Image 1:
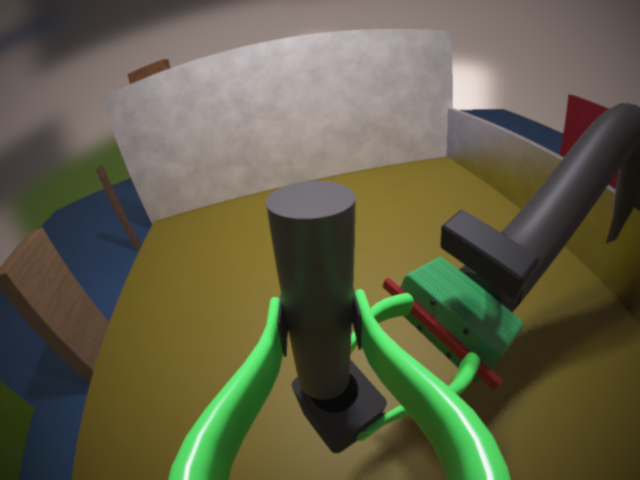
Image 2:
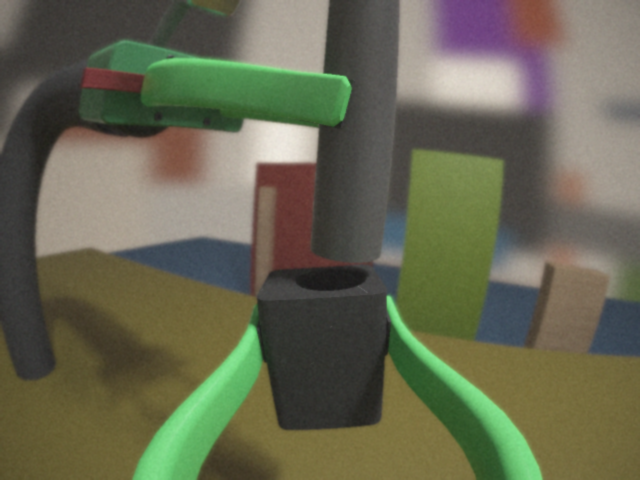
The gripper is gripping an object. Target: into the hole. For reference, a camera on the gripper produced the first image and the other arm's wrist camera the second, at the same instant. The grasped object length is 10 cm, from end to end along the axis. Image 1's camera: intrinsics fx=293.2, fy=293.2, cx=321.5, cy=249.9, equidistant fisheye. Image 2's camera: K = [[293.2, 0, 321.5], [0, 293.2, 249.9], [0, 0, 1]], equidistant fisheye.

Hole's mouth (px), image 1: [333, 389]
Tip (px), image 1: [323, 377]
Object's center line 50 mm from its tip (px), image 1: [318, 313]
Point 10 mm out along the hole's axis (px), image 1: [333, 383]
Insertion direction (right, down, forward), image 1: [0.05, 0.72, 0.69]
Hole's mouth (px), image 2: [330, 278]
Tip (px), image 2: [345, 250]
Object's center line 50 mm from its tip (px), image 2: [357, 114]
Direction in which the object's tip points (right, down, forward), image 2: [-0.07, 0.95, 0.29]
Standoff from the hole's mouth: 10 mm
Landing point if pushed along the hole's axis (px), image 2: [346, 276]
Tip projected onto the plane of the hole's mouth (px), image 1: [324, 383]
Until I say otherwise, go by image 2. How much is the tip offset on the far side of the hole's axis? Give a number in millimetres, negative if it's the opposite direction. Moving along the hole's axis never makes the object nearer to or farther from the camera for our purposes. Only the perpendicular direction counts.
2
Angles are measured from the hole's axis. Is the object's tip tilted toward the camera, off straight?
No.
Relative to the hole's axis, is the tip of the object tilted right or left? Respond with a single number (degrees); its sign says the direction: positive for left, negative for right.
8
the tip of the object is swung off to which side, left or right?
left
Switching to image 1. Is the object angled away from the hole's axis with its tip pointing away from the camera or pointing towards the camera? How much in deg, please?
Towards, 9°
